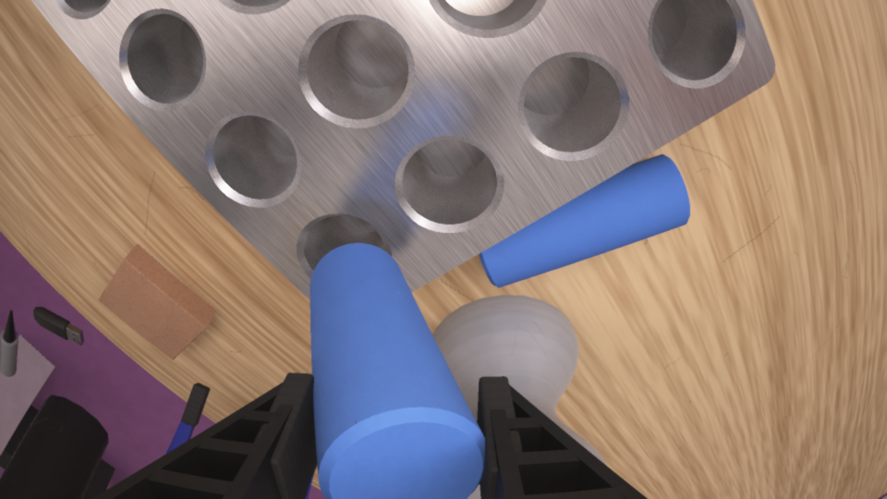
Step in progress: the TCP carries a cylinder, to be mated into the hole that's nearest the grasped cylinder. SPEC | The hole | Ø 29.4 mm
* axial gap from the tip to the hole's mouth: 16 mm
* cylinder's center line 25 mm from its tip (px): [365, 323]
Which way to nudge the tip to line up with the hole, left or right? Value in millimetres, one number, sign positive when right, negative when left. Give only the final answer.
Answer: -7
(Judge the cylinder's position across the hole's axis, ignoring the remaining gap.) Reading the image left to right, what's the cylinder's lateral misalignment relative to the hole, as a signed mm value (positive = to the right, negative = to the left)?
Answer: +7 mm
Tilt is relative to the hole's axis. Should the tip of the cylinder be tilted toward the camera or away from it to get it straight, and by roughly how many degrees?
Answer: Toward the camera, 19°
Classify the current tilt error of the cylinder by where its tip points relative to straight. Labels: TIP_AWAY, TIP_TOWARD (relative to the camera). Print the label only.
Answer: TIP_AWAY
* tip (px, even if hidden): [356, 285]
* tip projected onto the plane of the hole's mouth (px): [364, 255]
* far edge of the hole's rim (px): [334, 287]
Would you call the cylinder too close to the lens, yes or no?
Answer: Yes
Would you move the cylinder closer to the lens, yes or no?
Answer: No
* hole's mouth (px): [343, 256]
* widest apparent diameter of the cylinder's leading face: 82 px
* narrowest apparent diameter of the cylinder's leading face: 75 px
